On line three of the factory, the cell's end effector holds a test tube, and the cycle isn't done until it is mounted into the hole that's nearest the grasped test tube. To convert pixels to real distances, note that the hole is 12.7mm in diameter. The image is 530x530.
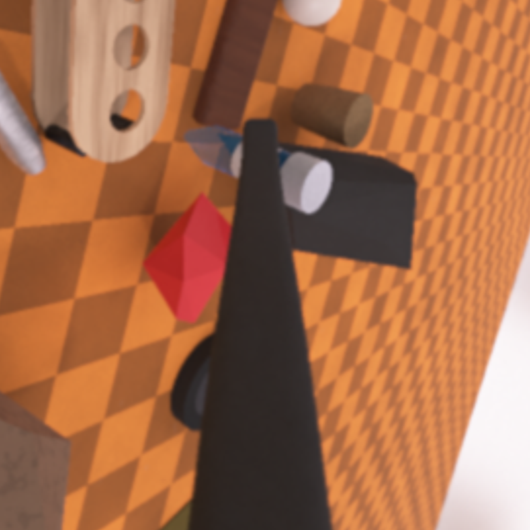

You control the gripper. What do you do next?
It's lined up and straight, so guide it straight in.
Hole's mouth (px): (127, 111)
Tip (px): (187, 135)
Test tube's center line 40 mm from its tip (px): (316, 187)
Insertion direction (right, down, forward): [-0.77, -0.26, 0.57]
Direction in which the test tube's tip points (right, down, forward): [-0.77, -0.26, 0.58]

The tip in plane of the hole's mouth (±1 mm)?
No
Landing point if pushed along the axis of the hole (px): (127, 111)
